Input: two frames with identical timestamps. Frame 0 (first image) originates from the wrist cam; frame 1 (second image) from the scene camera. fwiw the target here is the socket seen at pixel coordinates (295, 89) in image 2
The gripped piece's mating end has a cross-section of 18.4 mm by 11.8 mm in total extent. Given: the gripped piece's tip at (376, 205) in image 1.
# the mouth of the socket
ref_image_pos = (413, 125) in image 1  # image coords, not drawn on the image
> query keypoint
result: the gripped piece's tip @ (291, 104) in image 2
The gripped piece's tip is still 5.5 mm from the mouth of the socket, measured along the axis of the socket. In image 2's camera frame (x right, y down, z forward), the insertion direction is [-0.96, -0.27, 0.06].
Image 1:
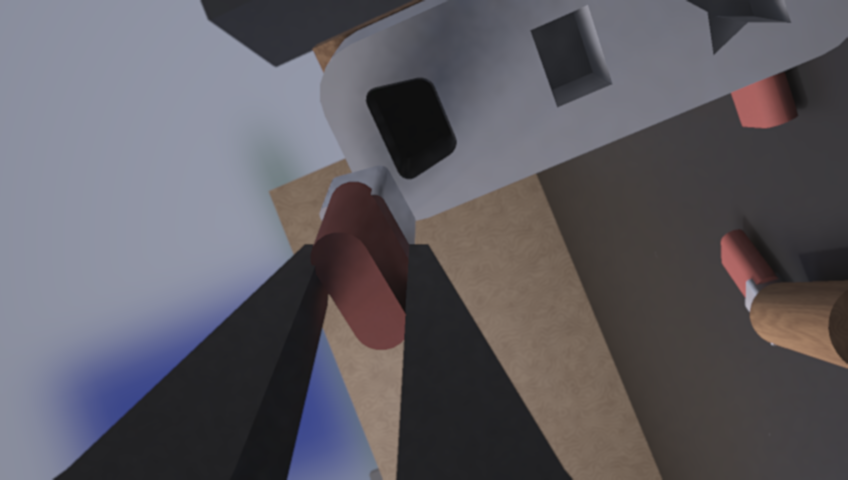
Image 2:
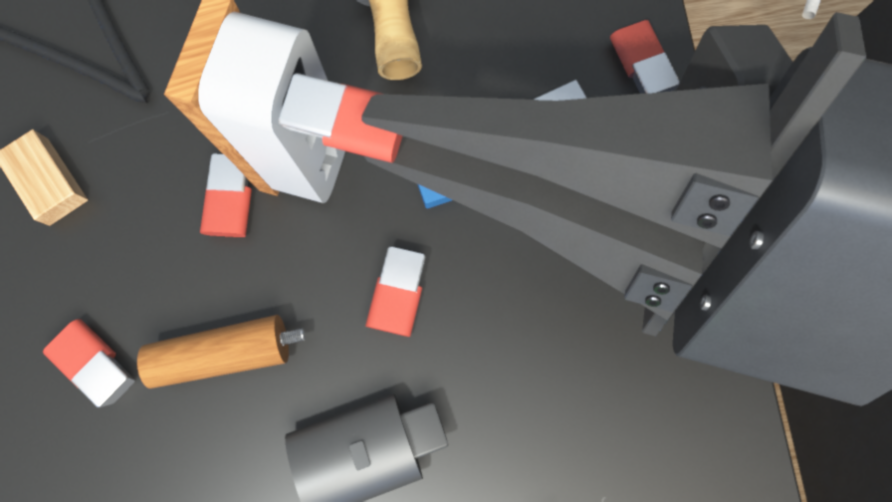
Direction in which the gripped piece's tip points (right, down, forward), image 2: [-0.96, -0.26, 0.10]
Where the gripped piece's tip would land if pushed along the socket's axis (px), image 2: (275, 99)
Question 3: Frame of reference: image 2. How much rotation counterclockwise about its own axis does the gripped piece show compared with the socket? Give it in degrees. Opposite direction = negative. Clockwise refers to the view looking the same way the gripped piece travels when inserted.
4
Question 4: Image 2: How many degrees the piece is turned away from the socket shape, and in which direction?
4° counterclockwise
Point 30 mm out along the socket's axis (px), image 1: (418, 167)
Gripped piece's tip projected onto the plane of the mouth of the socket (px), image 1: (377, 196)
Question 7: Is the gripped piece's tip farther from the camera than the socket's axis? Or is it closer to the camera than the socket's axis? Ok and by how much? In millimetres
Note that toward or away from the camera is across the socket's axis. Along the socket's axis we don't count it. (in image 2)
16 mm closer
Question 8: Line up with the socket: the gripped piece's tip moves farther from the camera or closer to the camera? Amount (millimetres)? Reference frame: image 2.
16 mm farther
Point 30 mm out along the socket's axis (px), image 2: (374, 110)
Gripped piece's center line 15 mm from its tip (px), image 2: (333, 114)
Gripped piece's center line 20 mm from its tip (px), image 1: (369, 244)
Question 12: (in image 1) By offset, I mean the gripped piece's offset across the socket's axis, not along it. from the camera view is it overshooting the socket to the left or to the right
to the left
